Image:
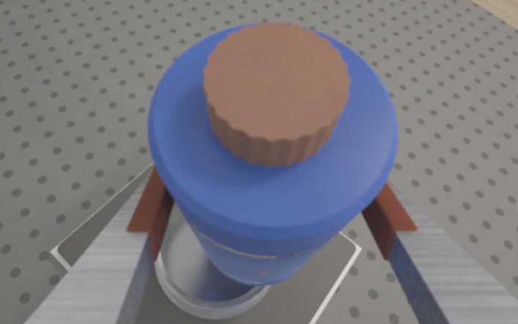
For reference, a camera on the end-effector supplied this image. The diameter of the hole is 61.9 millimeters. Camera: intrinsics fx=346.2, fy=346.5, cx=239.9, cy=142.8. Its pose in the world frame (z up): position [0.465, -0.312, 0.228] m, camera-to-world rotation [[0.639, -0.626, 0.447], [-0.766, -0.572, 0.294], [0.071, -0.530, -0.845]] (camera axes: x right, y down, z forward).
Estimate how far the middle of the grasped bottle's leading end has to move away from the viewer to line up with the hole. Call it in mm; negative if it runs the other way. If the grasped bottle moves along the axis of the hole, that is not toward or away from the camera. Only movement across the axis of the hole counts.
-6
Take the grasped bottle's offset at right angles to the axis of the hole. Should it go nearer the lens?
Yes
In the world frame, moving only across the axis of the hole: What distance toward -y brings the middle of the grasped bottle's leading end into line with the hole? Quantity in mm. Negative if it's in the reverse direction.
-14
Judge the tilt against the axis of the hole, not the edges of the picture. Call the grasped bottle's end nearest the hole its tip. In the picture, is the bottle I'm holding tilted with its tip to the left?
No
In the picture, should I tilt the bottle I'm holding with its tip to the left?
Yes
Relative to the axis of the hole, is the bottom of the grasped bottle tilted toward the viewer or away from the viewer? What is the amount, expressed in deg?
away, 6°
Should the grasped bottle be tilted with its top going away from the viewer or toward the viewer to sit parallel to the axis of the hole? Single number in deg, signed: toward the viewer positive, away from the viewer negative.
-6
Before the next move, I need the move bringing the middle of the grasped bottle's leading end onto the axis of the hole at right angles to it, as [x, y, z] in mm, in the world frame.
[-14.0, 13.8, 0.0]
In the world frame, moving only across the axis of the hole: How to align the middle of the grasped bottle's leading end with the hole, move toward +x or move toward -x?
-x
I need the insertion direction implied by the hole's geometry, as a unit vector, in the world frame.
[0.00, 0.00, -1.00]
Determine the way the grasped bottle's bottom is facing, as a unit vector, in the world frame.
[0.12, -0.01, -0.99]
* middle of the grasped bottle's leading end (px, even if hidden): (257, 225)
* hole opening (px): (217, 238)
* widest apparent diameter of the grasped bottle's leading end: 106 px
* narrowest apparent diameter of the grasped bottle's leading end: 103 px
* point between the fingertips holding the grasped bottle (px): (262, 161)
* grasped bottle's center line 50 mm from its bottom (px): (261, 194)
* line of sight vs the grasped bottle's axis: 14°
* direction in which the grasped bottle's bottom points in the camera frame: [0.01, 0.45, 0.89]
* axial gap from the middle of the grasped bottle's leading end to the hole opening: 17 mm
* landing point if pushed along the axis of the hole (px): (253, 236)
